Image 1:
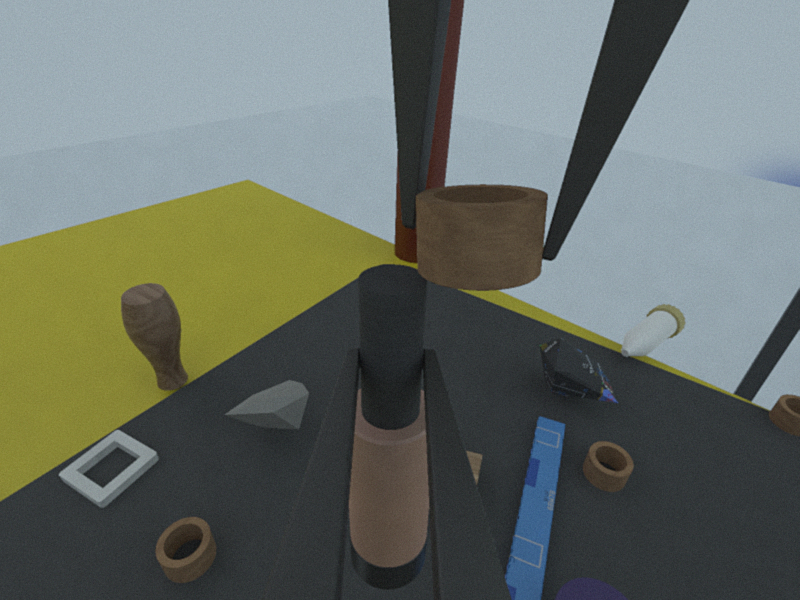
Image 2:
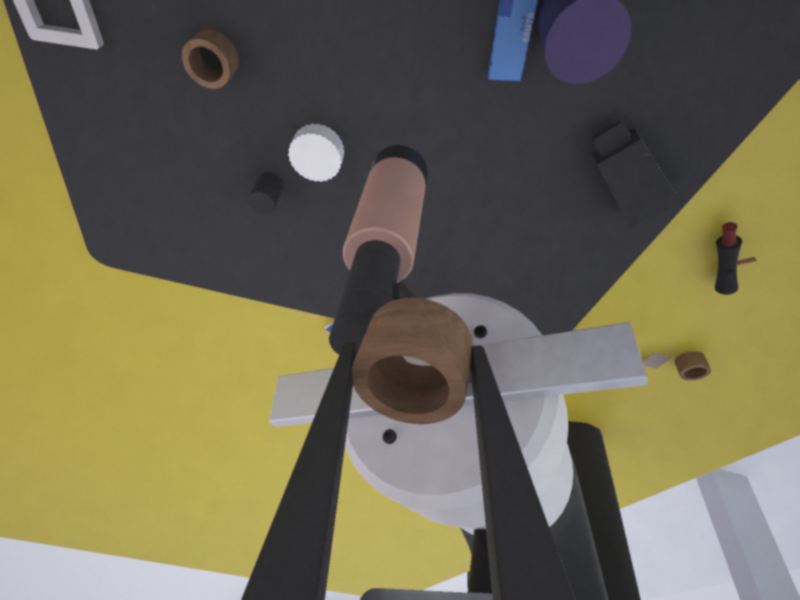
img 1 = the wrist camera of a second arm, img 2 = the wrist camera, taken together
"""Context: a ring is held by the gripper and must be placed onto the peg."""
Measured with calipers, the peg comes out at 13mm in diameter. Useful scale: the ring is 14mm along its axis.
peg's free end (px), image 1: x=392, y=278
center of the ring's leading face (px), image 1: x=478, y=269
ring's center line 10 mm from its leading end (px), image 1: x=479, y=215
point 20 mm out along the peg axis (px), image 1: x=394, y=170
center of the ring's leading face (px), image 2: x=419, y=338
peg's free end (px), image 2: x=356, y=343
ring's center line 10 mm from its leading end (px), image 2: x=411, y=372
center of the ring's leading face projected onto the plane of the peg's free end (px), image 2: x=420, y=331
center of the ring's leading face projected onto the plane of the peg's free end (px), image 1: x=476, y=279

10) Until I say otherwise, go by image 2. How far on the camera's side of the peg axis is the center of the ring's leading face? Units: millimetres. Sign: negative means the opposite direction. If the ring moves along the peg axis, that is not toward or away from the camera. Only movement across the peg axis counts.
8.0

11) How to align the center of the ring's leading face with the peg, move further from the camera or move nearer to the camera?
further

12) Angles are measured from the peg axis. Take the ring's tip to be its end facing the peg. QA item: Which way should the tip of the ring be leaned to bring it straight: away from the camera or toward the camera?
The tip should be leaned 4° toward the camera.

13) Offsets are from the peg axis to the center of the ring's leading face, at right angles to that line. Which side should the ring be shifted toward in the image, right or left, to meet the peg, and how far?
Left, 13.7 mm

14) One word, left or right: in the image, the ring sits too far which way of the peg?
right

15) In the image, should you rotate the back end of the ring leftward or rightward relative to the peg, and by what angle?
Rightward, 6°

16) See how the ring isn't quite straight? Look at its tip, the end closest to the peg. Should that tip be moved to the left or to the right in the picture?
Left

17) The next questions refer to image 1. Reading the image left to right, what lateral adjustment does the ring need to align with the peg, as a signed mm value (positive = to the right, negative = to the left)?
-15.8 mm
